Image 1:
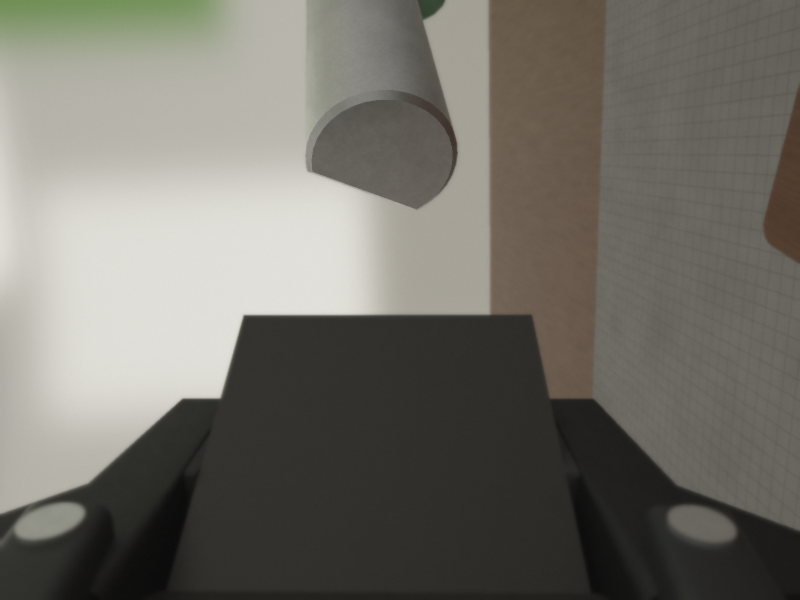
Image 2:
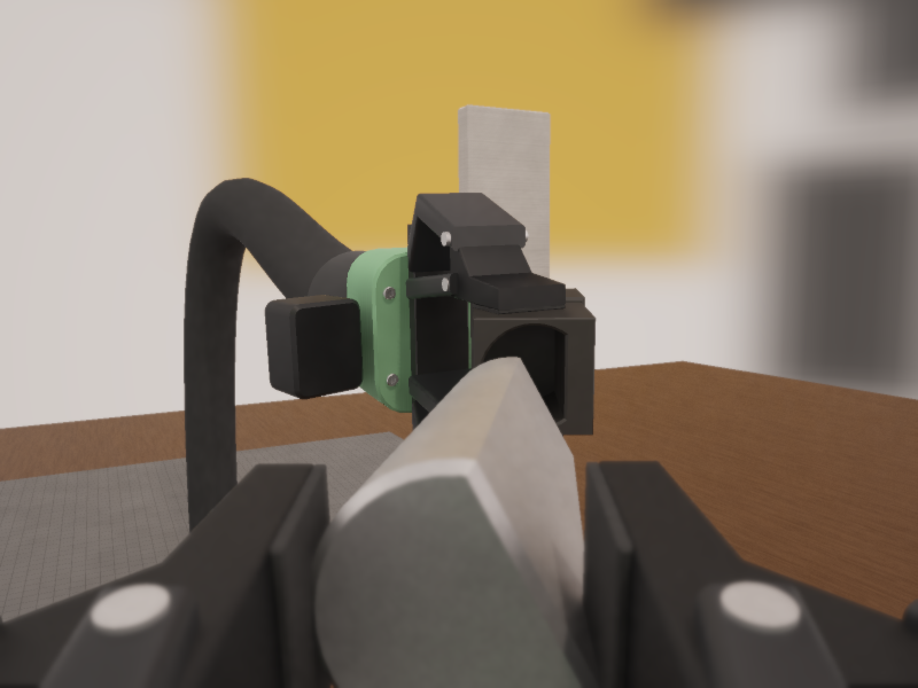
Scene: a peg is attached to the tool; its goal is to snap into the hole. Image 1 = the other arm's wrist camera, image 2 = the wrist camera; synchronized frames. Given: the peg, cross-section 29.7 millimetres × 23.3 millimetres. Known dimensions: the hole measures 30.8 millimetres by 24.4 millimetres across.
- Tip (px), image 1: (382, 163)
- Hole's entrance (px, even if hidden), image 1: (390, 401)
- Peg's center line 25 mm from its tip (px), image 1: (373, 96)
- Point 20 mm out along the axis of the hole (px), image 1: (392, 304)
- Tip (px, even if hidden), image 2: (512, 423)
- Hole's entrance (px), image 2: (533, 378)
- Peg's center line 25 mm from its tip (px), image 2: (505, 450)
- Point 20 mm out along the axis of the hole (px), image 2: (538, 396)
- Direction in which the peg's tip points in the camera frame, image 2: [0.13, -0.09, 0.99]
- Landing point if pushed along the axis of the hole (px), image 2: (506, 370)
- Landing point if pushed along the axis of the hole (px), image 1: (371, 364)
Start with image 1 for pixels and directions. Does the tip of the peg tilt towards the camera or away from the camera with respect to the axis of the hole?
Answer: Away
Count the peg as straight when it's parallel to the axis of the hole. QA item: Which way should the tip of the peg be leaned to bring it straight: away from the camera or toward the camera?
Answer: The tip should be leaned 5° toward the camera.
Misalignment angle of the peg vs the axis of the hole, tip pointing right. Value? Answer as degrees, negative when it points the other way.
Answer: +6
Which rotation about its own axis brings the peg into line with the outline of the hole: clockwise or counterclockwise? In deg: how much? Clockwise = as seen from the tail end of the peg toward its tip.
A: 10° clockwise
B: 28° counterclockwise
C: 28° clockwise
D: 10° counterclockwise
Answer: C
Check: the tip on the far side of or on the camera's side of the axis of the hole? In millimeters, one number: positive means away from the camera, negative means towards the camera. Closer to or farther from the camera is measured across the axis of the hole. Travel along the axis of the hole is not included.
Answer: -8
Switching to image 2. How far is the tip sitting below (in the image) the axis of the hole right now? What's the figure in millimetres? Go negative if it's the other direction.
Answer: -2
